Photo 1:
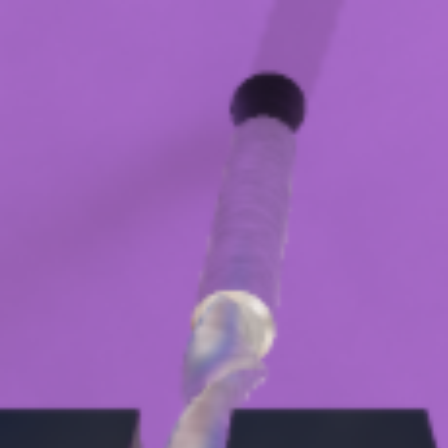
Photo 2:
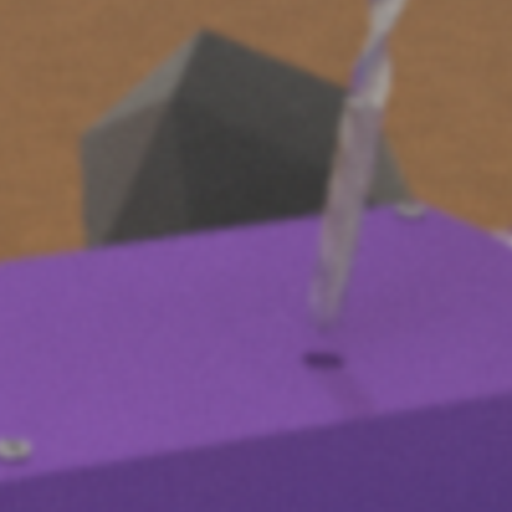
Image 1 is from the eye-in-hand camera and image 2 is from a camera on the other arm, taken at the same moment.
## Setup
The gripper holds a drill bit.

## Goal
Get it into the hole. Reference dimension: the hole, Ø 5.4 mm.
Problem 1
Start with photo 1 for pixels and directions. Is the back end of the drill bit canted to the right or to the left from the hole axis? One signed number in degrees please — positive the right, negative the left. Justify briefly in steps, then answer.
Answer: Leading end at (263, 146)
30 mm back along its center line: (231, 333)
If it were straight, that would be at (277, 358)
The difference has a component of 44.2 px to the left
At about 18.28 px/mm, that's 44.2 / 18.28 = 2.4 mm
Its back end leans asin(2.4 / 30) = 5° that way, so its leading end points to the right
So: -5
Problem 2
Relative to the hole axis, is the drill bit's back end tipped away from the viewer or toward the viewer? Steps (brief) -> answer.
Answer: If it were straight, the drill bit would be seen about 23° from end-on
It's seen about 20° from end-on
Its back end leans 23 - 20 = 3° toward the viewer, so its leading end points away from the viewer
So: toward
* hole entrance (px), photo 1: (268, 108)
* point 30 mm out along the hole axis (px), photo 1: (282, 303)
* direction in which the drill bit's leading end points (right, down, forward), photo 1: [0.00, -0.22, 0.98]
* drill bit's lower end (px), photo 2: (323, 325)
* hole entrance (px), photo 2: (322, 360)
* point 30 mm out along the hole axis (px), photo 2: (341, 133)
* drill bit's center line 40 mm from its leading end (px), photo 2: (381, 18)
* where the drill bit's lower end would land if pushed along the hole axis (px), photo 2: (320, 356)
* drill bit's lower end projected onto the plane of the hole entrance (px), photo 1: (262, 122)
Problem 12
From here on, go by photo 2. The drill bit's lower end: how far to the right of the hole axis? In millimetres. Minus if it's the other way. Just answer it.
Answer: -0.3
